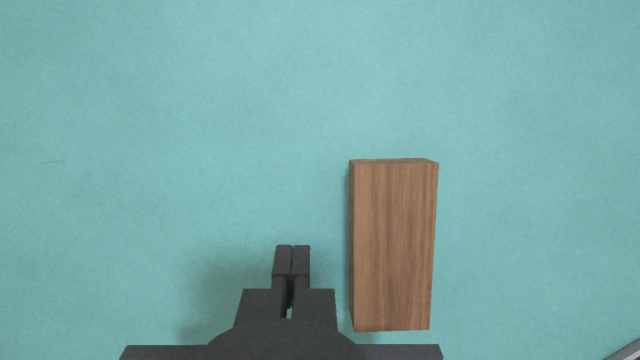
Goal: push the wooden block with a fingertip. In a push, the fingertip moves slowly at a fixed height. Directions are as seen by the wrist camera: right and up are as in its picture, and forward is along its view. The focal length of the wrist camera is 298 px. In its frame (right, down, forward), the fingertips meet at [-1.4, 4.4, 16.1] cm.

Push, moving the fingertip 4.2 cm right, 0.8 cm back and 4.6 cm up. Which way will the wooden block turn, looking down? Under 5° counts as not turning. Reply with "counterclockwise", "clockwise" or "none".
clockwise
